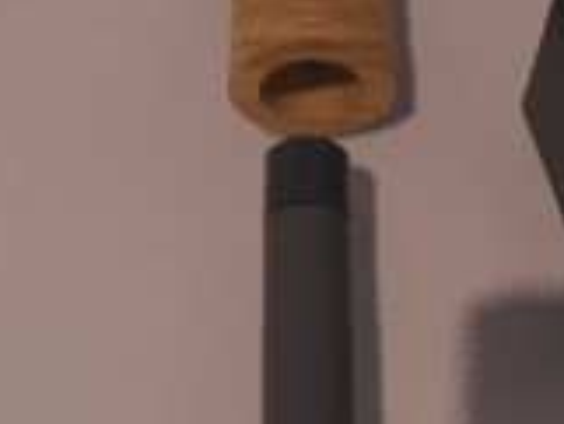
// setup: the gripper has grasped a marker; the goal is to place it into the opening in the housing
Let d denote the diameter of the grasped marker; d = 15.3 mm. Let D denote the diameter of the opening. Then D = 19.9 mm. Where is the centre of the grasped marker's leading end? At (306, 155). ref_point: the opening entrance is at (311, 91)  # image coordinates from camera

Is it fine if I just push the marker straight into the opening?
Yes. It's lined up and straight, so guide it straight in.
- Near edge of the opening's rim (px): (311, 60)
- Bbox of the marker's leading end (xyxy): [269, 135, 343, 174]
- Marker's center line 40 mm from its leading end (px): (308, 364)
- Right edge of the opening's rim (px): (364, 91)
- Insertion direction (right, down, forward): [-0.01, -0.96, 0.29]
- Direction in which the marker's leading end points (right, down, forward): [-0.01, -0.96, 0.29]
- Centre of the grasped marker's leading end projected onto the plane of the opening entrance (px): (306, 88)
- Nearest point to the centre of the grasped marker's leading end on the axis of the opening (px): (312, 158)
